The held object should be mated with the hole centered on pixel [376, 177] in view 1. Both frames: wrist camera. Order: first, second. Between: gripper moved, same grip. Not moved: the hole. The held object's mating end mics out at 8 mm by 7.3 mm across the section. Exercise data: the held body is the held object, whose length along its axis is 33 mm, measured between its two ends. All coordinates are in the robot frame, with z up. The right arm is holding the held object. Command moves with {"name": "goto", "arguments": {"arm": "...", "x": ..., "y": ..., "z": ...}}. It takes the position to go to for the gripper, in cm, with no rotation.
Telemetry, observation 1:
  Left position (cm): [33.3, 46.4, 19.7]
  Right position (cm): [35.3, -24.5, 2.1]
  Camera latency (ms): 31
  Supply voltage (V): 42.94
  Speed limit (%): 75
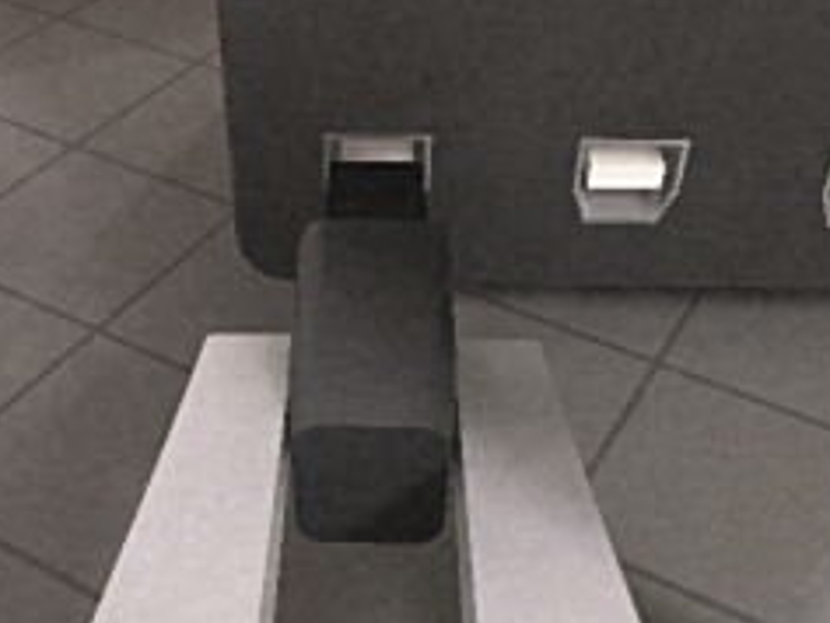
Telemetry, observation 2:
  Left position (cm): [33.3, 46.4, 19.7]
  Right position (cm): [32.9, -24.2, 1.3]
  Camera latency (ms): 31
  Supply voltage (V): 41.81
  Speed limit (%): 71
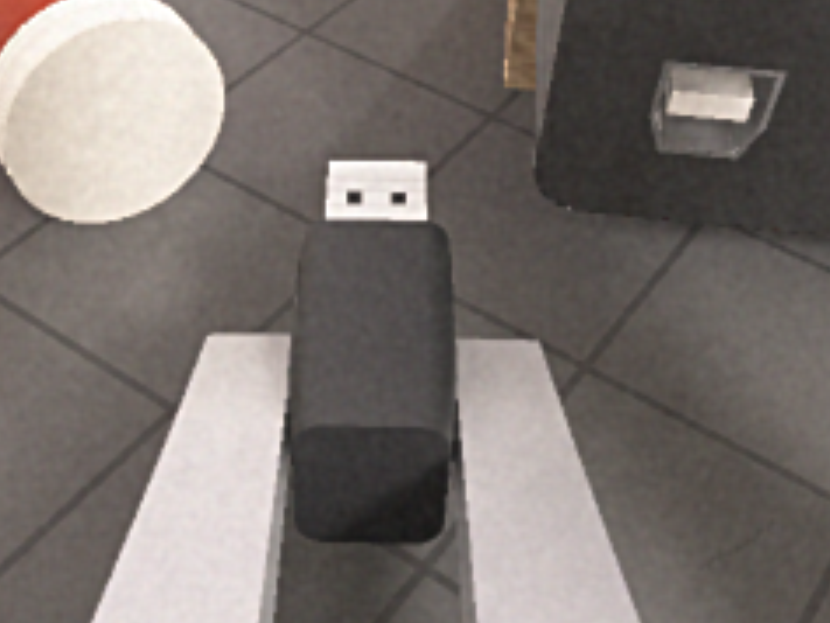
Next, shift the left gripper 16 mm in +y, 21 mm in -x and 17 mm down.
{"name": "goto", "arguments": {"arm": "left", "x": 31.2, "y": 48.0, "z": 18.0}}

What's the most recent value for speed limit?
71%
